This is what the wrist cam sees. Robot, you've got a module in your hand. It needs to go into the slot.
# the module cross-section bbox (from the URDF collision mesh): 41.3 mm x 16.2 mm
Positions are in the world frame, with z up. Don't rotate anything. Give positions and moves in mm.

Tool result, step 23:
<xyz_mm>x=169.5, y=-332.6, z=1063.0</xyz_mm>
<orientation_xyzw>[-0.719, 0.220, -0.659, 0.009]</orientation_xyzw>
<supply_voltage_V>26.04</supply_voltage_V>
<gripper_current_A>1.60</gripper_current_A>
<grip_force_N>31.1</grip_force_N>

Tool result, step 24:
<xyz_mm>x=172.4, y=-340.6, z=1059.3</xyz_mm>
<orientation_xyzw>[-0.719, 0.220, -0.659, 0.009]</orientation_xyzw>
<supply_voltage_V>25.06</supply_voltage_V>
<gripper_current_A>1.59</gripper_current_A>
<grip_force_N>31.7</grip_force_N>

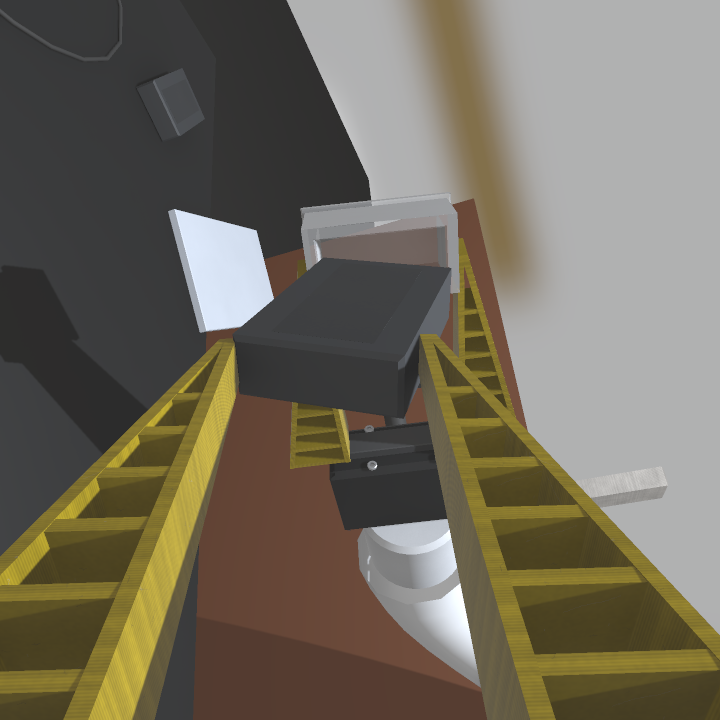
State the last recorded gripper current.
1.59 A
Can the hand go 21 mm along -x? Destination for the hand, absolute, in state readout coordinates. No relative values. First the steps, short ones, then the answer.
Now at x=172.4, y=-340.6, z=1059.3
Move by x=-21.0, y=0.0, z=0.0
x: 172.4 - 21.0 = 151.4
y: -340.6 + 0.0 = -340.6
z: 1059.3 + 0.0 = 1059.3
Final answer: x=151.4, y=-340.6, z=1059.3
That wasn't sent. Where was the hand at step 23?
x=169.5, y=-332.6, z=1063.0
